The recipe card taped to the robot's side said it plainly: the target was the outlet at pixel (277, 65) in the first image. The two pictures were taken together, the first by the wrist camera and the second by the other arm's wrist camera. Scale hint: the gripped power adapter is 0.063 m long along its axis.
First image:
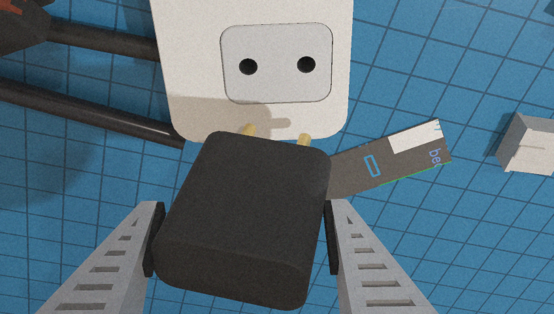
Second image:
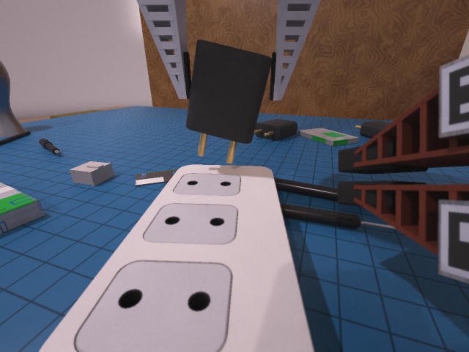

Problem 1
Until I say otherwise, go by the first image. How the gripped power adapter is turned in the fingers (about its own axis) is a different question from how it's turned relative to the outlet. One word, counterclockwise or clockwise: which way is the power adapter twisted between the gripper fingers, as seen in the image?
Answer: clockwise
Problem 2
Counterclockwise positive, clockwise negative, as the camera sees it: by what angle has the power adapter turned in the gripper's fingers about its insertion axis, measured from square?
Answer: -4°
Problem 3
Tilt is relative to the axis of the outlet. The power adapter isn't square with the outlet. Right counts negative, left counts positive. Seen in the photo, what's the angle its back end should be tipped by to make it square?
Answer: -12°
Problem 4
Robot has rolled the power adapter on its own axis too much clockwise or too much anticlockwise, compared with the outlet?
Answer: clockwise
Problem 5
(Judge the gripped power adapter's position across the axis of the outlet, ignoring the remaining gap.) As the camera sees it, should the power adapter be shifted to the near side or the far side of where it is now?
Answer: the near side
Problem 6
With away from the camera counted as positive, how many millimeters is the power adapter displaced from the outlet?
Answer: 21.4 mm
